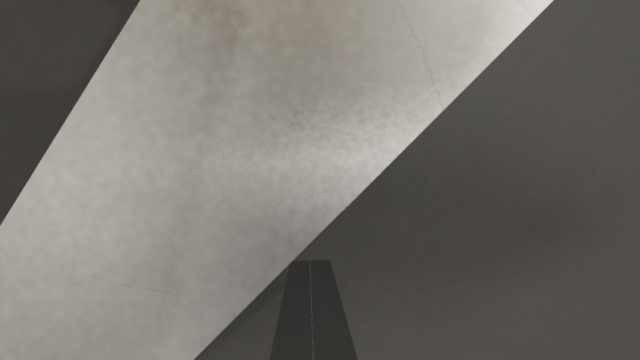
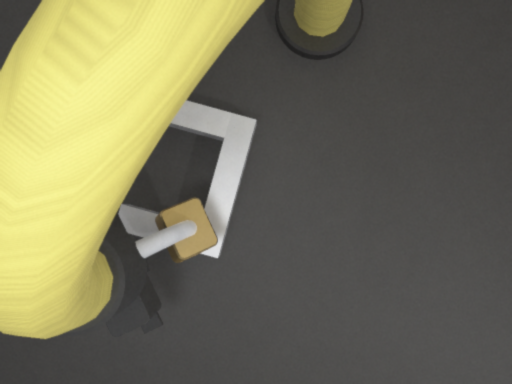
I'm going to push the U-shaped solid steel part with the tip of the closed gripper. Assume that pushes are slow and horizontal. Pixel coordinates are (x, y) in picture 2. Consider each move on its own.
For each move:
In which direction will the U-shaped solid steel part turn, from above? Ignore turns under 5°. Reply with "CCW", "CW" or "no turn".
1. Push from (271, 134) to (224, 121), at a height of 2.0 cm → CCW
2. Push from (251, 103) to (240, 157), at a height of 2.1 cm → CW
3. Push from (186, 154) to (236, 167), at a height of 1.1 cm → CW
